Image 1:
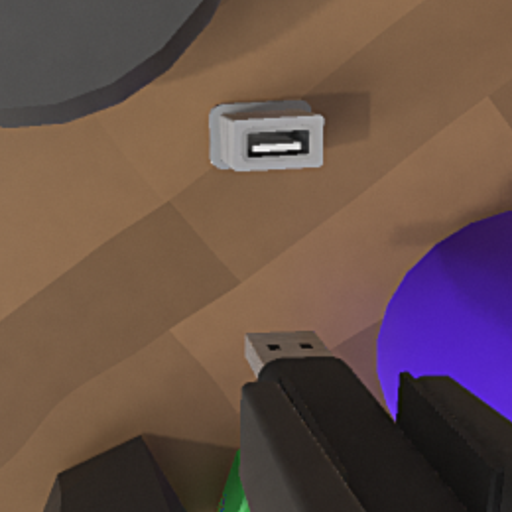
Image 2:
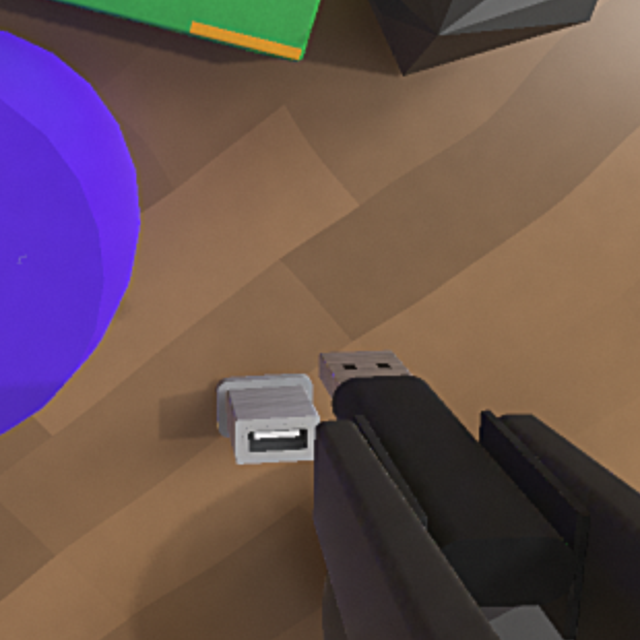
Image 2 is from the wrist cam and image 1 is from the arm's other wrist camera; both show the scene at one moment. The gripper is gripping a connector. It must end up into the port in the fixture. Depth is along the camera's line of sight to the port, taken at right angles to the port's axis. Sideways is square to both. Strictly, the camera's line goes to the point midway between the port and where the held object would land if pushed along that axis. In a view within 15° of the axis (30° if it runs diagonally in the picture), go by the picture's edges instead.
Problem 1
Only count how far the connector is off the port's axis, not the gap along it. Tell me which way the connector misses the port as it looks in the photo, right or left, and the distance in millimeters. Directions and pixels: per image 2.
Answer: Right, 19.3 millimeters

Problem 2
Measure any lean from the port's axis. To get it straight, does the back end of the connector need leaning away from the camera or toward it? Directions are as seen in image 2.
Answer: Away from the camera

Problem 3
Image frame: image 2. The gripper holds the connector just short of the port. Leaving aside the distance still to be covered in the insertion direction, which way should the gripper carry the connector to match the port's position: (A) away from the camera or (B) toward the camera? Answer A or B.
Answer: A

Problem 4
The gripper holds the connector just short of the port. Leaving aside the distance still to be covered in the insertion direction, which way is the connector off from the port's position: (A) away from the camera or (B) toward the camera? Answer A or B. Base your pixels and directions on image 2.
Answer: B

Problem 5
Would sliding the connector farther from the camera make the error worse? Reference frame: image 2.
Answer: No
